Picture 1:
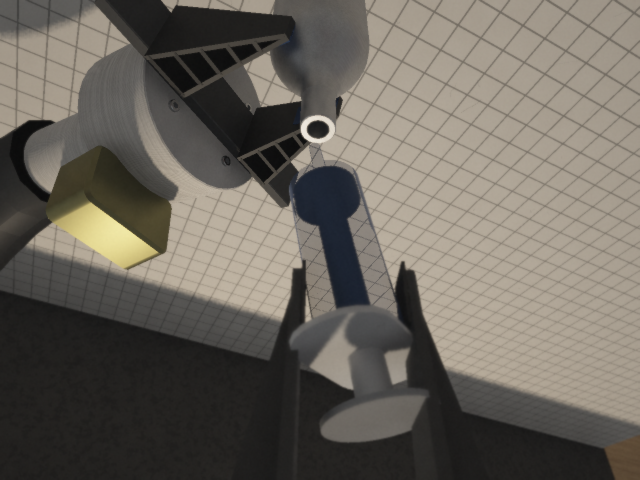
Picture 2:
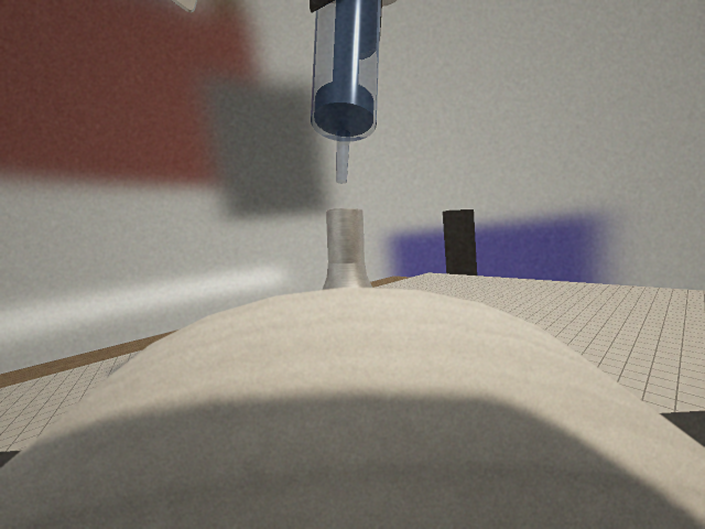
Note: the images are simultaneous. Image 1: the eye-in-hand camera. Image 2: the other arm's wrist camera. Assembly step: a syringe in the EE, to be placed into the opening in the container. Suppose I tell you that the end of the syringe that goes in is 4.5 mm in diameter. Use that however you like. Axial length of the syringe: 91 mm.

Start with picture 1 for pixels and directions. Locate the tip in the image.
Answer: [314, 146]
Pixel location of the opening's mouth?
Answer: [318, 129]
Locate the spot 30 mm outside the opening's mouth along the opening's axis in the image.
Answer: [317, 192]
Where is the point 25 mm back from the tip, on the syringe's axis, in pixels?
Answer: [327, 200]
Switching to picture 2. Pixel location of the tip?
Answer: [341, 181]
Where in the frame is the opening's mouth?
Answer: [344, 210]
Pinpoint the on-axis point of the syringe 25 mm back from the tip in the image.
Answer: [344, 107]
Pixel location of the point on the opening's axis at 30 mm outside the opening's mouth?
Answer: [340, 115]
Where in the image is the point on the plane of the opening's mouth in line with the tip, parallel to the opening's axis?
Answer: [342, 210]
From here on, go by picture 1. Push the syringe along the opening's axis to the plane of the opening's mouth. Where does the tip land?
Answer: [314, 129]
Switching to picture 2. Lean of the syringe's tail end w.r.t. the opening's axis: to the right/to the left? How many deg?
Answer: right, 4°
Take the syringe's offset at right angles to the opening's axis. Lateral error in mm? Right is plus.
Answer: -1 mm
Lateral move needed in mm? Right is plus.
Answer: 1 mm
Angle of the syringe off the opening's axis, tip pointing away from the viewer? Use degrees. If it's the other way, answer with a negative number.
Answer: -9
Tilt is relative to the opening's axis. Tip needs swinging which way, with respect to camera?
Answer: Away from the camera.
